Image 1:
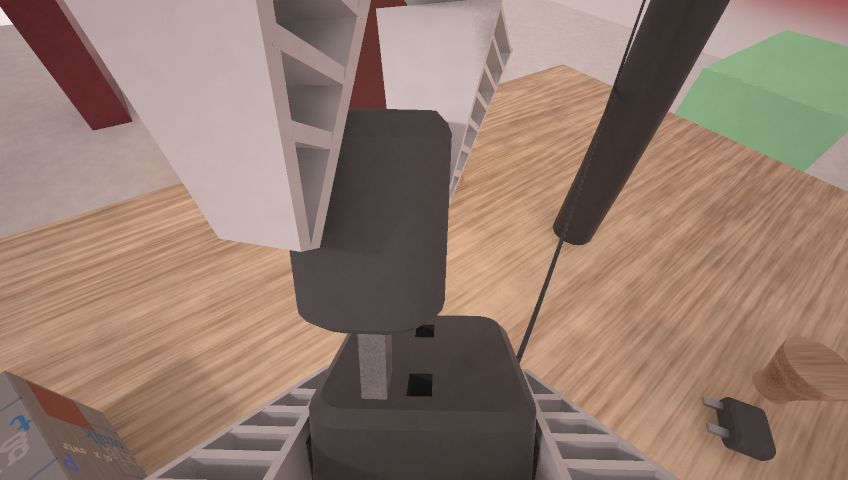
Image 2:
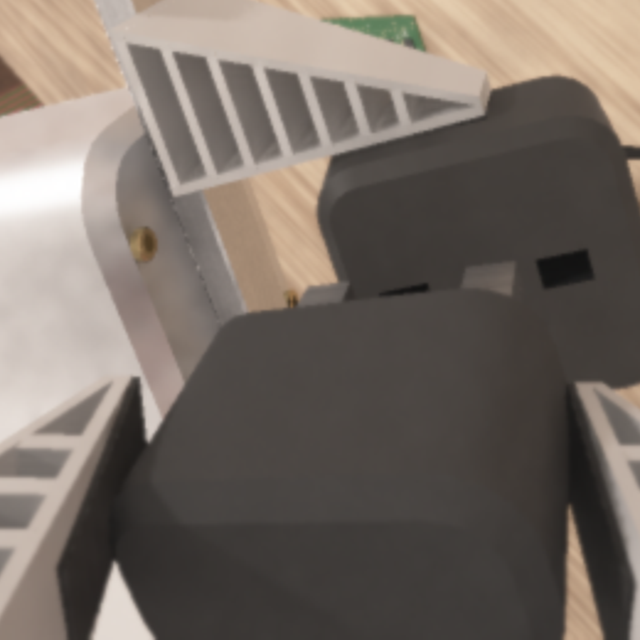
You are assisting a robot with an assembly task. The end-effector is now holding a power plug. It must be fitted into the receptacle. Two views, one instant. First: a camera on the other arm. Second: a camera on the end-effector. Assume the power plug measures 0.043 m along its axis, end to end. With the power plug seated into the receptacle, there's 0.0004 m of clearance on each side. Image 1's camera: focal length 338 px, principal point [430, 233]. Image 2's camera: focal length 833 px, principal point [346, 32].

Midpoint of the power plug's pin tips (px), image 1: [387, 343]
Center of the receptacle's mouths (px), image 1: [422, 353]
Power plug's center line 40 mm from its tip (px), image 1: [381, 132]
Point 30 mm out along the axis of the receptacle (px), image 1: [423, 222]
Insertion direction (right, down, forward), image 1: [-0.01, 0.98, 0.19]
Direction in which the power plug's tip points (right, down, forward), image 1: [-0.02, 0.94, 0.35]
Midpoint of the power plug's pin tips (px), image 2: [411, 285]
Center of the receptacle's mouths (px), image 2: [485, 286]
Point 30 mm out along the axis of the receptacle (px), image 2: [499, 448]
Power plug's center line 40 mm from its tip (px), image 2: [321, 566]
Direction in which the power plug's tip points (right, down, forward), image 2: [0.26, -0.32, 0.91]
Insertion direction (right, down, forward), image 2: [0.11, -0.26, 0.96]
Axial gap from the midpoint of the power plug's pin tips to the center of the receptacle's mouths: 7.0 mm
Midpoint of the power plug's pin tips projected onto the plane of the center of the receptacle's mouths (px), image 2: [413, 257]
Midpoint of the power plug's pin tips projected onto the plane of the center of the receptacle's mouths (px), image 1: [388, 375]

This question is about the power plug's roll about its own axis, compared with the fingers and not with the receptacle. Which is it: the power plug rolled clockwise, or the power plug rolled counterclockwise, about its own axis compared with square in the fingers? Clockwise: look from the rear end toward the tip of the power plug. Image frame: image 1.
Counterclockwise

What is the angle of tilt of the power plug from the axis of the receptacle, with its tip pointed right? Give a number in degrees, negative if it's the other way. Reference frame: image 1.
0

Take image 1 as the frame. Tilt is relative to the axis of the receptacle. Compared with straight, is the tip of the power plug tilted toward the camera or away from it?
The tip is tilted 10° away from the camera.

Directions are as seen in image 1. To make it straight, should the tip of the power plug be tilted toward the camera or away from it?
The tip should be tilted 10° toward the camera.

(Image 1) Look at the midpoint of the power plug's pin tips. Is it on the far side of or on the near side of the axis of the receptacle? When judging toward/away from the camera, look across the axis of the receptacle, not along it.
Near side

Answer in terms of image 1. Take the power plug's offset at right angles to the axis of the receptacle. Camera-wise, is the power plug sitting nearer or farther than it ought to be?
nearer

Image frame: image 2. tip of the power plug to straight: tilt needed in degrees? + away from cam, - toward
+4°
